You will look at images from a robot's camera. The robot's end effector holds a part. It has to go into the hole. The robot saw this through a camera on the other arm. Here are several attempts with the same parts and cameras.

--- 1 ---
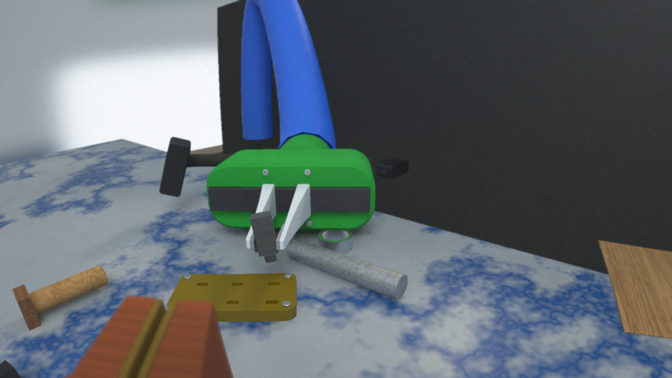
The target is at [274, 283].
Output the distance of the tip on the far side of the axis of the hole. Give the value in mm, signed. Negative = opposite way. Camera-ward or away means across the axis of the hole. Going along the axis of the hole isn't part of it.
-5.4
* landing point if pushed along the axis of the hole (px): [273, 288]

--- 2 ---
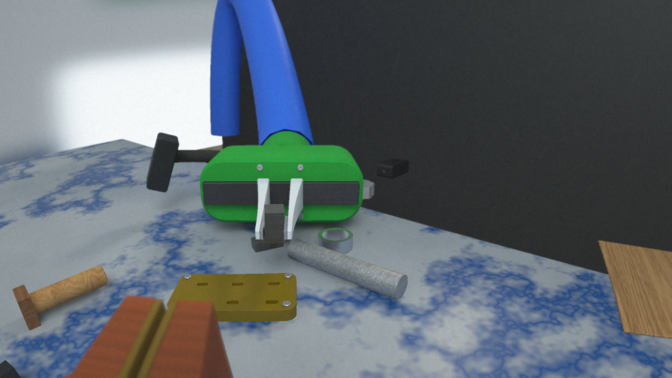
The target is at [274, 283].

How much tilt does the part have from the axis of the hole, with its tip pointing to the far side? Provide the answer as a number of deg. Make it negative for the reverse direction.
17

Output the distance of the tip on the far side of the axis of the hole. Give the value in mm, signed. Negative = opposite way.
11.7
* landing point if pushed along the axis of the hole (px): [276, 274]

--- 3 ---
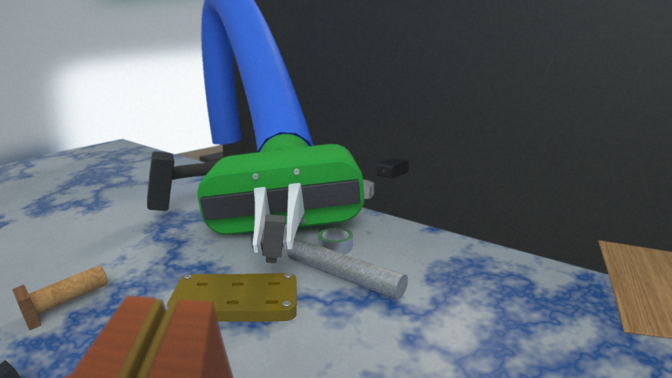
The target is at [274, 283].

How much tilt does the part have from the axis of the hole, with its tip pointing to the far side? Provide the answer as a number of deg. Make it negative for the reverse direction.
6

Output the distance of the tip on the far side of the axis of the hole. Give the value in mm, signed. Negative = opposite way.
1.3
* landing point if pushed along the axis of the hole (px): [273, 282]

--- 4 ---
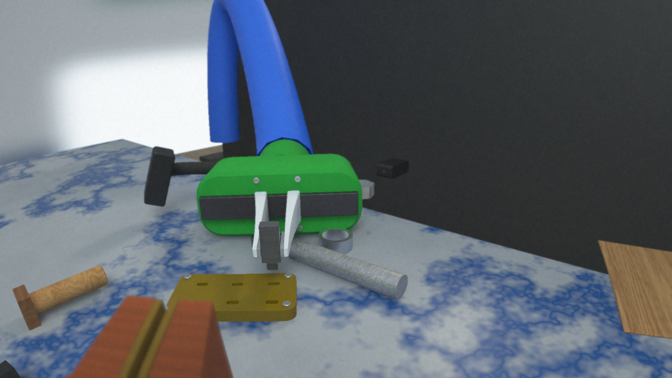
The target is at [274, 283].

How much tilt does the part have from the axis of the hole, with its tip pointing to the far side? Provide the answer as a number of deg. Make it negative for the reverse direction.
0

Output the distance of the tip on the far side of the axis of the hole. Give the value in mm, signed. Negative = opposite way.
0.0
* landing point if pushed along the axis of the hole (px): [274, 283]

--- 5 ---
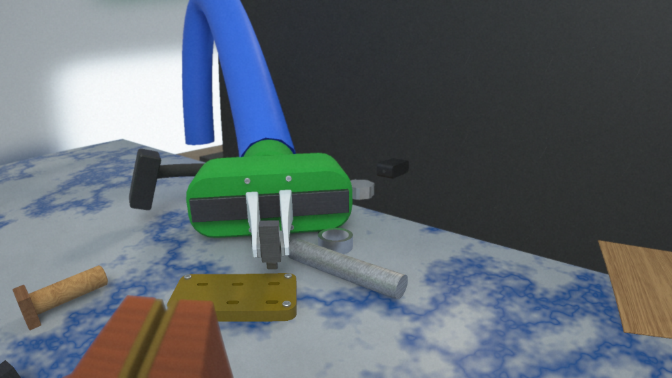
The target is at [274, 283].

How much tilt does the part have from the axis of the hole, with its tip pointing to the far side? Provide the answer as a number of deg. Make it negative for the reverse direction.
0

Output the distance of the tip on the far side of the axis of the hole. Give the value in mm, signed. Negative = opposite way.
-0.2
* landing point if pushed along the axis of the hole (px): [273, 283]

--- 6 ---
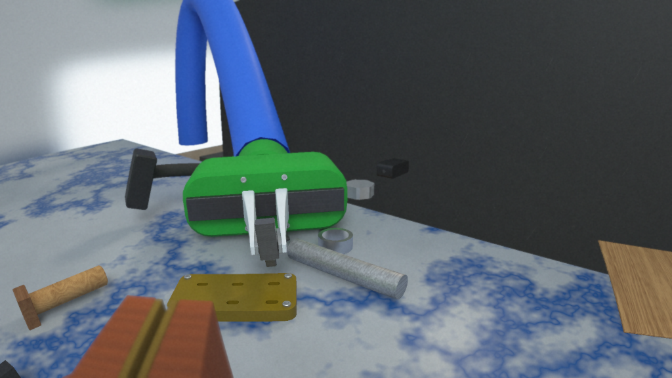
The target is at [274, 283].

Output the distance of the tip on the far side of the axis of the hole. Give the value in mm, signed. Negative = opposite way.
2.9
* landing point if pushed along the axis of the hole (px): [273, 281]

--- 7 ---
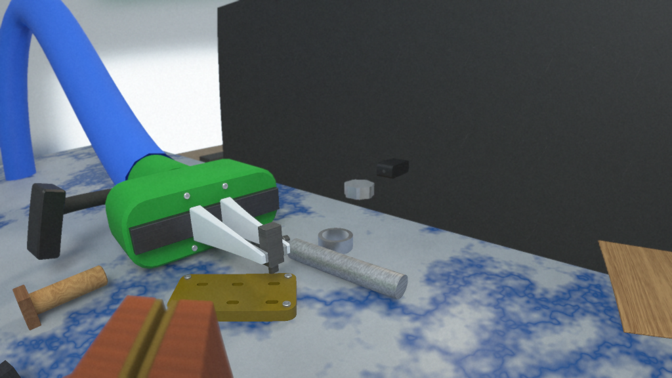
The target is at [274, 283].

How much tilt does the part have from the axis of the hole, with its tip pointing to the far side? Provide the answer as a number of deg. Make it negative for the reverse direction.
-3

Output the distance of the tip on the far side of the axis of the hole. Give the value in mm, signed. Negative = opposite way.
-3.4
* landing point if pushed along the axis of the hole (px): [275, 286]

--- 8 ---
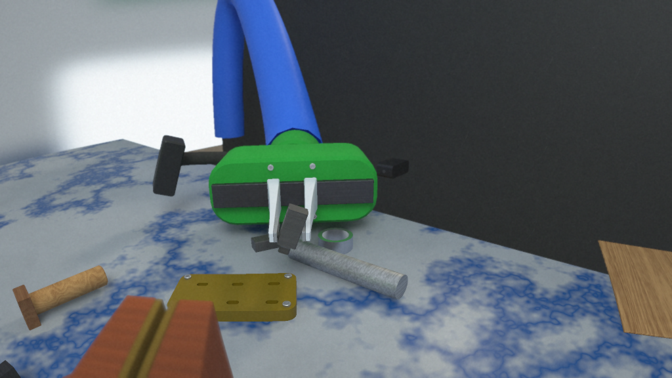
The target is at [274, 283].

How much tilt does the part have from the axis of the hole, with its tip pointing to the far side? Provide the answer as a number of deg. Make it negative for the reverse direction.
4
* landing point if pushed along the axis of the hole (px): [285, 283]
